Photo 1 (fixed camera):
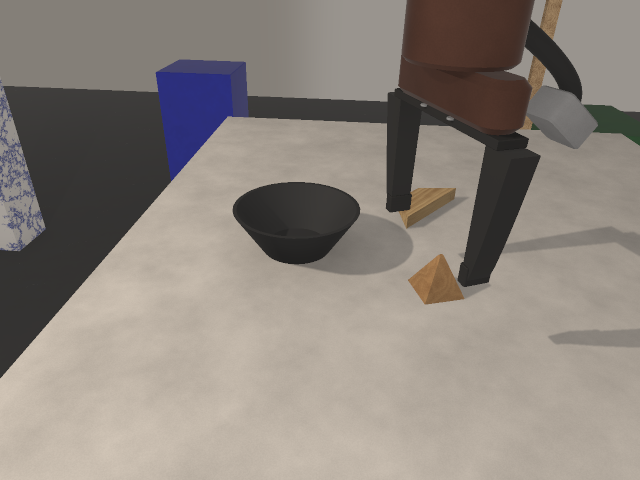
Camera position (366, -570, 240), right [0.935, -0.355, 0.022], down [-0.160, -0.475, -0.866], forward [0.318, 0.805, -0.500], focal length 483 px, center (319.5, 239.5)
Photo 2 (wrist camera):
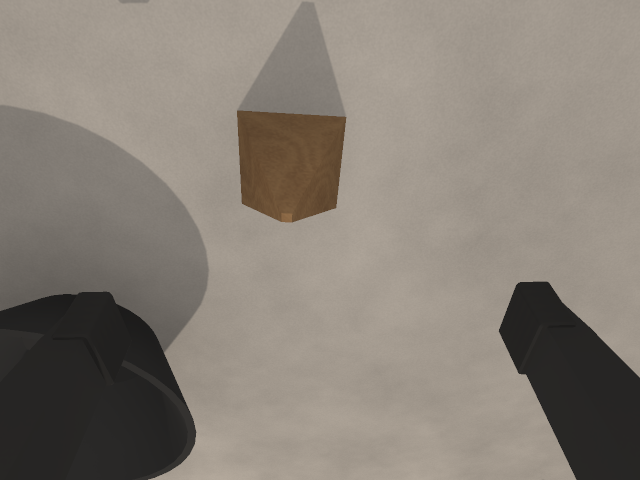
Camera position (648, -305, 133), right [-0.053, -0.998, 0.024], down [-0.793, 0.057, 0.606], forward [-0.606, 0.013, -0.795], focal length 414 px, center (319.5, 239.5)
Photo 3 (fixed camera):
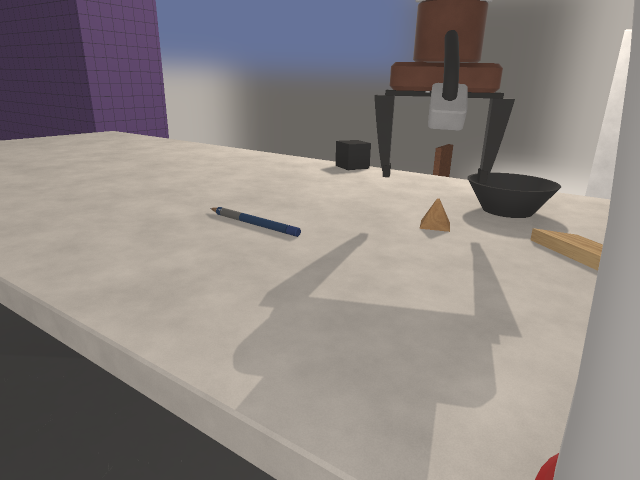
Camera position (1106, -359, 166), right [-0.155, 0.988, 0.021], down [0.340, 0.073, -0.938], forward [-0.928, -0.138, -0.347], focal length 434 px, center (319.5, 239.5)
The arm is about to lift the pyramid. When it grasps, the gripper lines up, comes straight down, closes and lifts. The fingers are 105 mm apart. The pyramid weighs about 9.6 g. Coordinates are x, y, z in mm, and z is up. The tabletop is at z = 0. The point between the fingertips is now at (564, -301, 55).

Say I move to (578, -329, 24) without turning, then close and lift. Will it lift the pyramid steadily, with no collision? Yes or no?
Yes

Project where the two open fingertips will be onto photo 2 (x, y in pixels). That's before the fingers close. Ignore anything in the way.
(233, 204) and (569, 197)

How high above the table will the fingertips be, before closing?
24 mm

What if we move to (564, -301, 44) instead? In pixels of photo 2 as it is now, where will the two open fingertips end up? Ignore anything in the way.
(135, 290) and (492, 281)

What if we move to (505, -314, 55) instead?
(214, 427) and (505, 419)

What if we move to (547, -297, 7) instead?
(171, 253) and (441, 247)

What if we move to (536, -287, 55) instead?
(109, 380) and (442, 371)

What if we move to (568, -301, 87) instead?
(60, 420) and (569, 406)

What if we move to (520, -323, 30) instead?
(242, 341) and (515, 334)
